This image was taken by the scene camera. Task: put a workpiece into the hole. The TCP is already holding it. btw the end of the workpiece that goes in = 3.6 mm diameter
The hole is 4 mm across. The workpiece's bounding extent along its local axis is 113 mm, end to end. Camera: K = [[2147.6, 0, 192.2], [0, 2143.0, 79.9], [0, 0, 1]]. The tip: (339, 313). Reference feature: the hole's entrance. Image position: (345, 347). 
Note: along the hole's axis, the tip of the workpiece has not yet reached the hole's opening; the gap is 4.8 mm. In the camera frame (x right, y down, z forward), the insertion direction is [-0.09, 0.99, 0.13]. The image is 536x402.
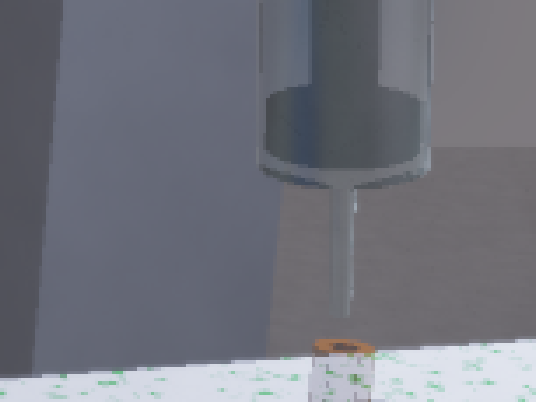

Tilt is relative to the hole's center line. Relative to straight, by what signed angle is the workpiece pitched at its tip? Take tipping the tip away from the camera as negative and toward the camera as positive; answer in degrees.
-7.7°
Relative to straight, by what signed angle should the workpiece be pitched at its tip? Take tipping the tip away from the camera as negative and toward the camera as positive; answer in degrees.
+7.7°
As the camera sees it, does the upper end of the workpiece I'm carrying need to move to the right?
Yes
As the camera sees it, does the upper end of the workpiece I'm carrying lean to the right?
No
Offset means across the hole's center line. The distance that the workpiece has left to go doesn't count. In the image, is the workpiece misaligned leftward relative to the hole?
Yes
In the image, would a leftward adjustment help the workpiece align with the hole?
No
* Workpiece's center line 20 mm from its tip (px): (342, 171)
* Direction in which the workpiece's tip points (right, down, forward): [0.00, 0.97, 0.26]
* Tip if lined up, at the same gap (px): (348, 312)
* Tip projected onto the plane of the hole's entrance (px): (336, 348)
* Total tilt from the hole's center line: 9.0 degrees
